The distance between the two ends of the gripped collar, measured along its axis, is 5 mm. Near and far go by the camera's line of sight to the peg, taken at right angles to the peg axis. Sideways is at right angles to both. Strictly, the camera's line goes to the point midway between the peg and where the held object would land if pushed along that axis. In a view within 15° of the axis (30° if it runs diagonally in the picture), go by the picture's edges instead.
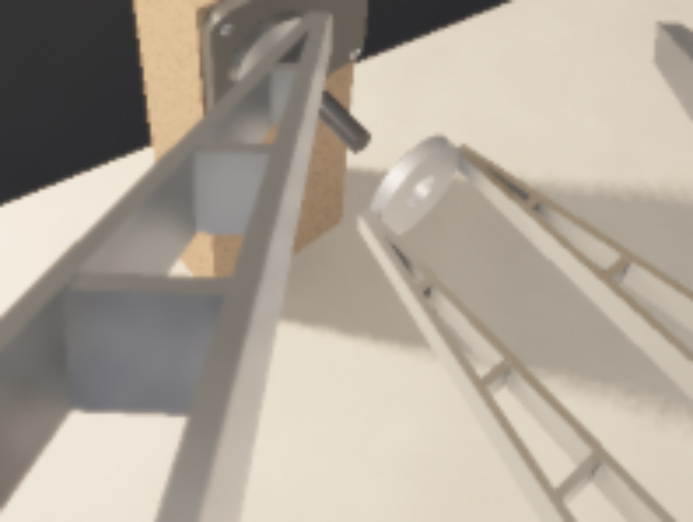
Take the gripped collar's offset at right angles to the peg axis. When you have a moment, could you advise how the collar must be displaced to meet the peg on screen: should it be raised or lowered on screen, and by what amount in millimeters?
Lowered, 2.2 mm
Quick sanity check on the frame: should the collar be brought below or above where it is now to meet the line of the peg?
Below
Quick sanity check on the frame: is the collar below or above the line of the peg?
Above
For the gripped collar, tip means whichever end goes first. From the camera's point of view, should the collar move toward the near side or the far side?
Toward the far side.
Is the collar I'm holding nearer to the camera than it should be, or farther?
It's nearer than it should be.
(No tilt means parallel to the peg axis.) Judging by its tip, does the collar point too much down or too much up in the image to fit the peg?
down
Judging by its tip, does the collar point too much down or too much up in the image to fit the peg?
down
